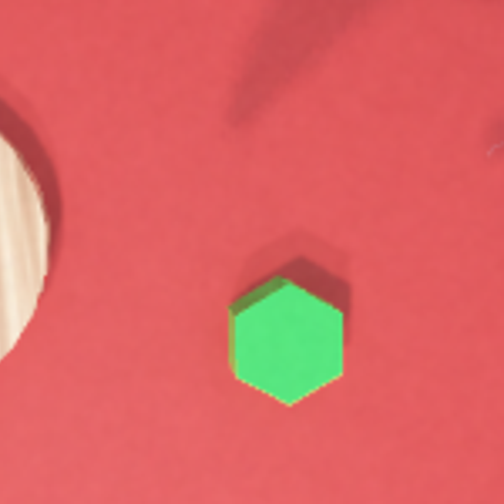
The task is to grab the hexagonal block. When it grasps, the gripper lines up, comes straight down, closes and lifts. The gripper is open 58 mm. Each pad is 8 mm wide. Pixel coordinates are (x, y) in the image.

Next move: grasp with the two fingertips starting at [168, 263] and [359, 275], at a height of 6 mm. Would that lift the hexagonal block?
No.
